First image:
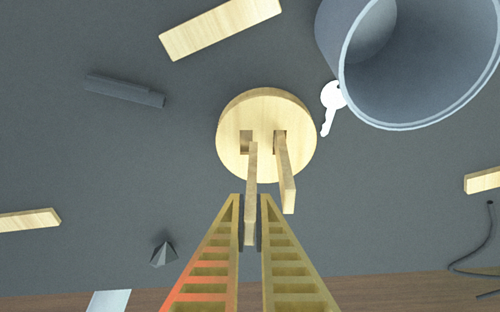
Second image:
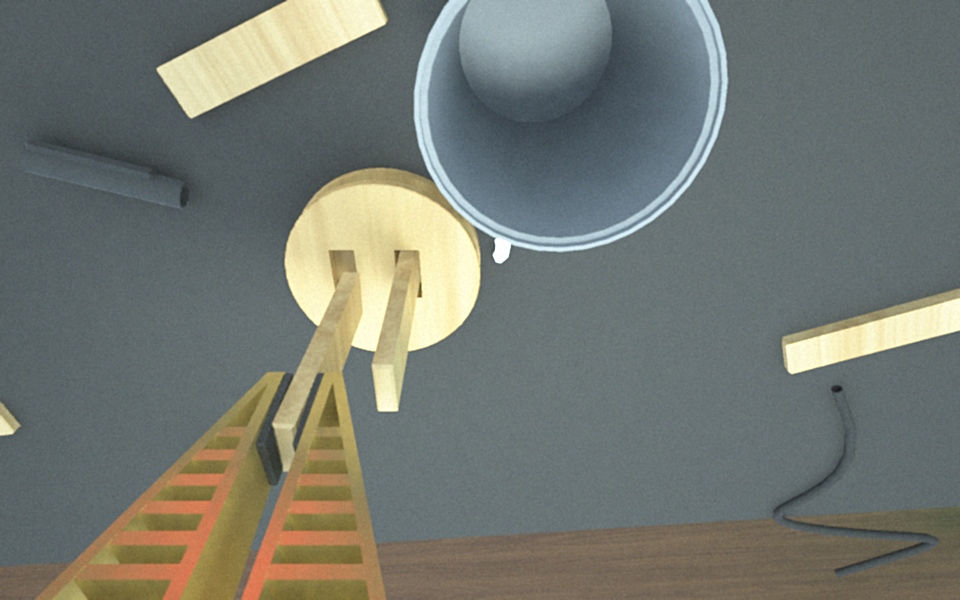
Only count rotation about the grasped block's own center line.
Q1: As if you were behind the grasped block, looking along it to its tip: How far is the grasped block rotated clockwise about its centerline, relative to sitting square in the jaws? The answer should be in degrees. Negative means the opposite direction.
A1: 2
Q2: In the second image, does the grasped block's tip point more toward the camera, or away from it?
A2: Away
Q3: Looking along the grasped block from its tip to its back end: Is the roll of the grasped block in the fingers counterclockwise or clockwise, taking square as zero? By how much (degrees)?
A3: 2 deg counterclockwise
